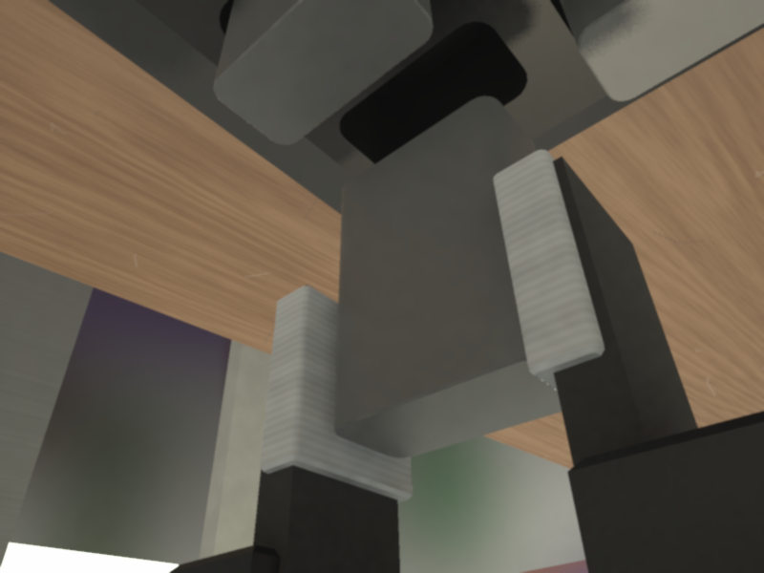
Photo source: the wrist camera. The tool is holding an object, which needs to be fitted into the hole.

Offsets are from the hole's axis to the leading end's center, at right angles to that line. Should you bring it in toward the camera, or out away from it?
Out away from it
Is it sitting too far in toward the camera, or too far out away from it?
Too far in toward the camera
